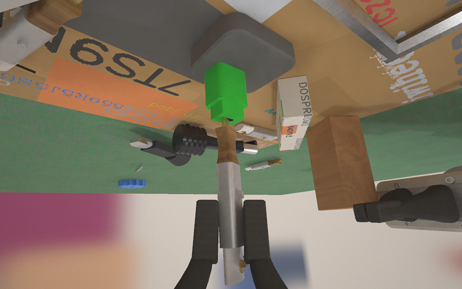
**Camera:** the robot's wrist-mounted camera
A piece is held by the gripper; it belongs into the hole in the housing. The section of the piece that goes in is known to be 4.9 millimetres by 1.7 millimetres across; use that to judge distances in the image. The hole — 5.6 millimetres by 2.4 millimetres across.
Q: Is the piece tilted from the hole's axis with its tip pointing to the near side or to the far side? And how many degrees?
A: 0 deg

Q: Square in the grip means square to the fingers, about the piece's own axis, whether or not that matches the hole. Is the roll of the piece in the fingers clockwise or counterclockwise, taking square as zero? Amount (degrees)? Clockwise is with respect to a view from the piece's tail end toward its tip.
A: Unclear from this view: probably between 7 deg clockwise and 33 deg counterclockwise. A closer look or another angle would help.

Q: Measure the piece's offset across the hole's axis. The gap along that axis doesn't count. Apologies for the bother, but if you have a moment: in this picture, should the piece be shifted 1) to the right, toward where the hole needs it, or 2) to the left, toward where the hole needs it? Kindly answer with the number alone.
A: 1

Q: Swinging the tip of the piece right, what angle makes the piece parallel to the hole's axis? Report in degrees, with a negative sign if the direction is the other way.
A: 0

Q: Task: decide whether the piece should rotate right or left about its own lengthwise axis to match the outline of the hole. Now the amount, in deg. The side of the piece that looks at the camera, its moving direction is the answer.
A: Can't tell exactly from this view: somewhere between 52 deg left and 12 deg left. I'd look again from closer, or from another side.

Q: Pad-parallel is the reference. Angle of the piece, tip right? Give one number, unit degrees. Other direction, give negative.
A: -4
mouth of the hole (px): (227, 119)
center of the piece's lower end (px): (225, 119)
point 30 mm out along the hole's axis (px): (232, 190)
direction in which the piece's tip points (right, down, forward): [-0.06, -0.95, 0.29]
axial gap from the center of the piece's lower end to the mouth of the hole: 0.2 mm
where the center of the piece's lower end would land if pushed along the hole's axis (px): (225, 118)
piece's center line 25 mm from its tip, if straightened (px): (228, 177)
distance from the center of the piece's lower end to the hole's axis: 1.4 mm
